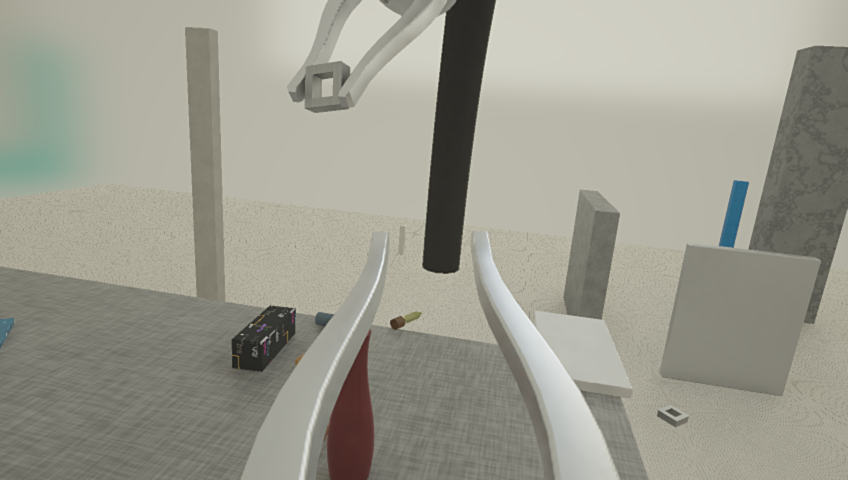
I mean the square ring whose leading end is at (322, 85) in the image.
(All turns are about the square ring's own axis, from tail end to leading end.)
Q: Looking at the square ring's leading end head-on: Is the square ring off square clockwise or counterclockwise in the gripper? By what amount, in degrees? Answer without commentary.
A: 9° counterclockwise
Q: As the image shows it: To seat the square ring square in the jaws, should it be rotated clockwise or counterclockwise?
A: clockwise
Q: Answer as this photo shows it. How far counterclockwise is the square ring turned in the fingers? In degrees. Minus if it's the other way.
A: 9
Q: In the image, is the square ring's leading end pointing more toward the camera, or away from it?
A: toward
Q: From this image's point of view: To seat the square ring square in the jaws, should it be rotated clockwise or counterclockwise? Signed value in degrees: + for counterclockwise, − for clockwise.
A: -9
